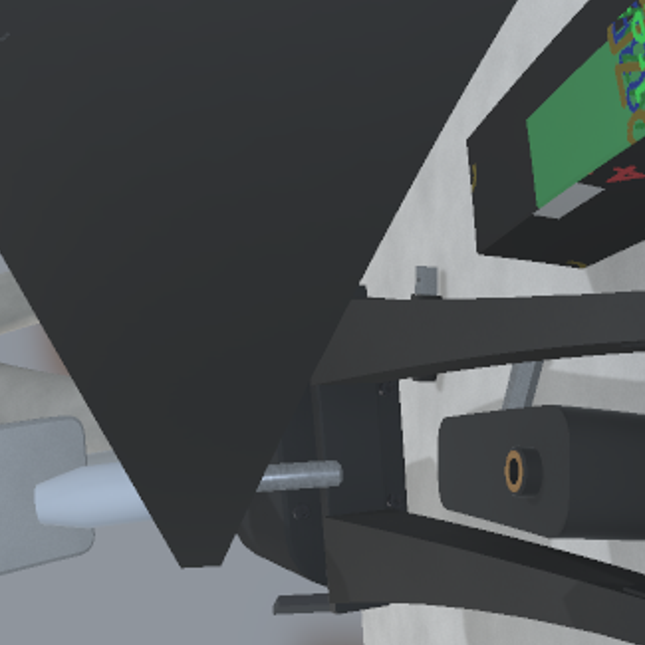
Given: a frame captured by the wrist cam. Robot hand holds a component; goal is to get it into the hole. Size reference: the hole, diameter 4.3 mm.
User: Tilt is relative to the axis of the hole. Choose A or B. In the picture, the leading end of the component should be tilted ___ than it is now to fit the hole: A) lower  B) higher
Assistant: A

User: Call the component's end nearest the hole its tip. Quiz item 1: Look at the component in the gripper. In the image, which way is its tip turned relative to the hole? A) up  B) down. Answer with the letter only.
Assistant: A

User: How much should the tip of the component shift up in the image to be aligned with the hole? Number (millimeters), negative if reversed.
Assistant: 0.5

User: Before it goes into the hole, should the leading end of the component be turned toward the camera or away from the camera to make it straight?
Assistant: toward

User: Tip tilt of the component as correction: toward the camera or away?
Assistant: As correction, the tip should be tilted 2° toward the camera.

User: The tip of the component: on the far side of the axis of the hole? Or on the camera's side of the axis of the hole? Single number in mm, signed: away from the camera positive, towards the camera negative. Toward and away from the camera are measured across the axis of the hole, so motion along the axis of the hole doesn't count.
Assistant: 0.7

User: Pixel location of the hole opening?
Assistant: (513, 471)

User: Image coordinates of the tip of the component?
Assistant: (340, 473)

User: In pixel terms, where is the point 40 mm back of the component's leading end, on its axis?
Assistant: (76, 498)

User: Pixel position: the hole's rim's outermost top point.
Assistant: (513, 458)

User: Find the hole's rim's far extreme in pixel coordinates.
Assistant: (508, 471)

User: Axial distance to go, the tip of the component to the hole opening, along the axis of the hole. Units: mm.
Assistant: 28.2 mm

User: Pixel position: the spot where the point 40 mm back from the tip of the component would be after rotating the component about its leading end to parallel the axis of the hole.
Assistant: (77, 489)

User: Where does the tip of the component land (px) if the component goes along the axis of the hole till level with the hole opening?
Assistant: (512, 474)

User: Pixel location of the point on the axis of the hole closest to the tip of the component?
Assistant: (341, 469)
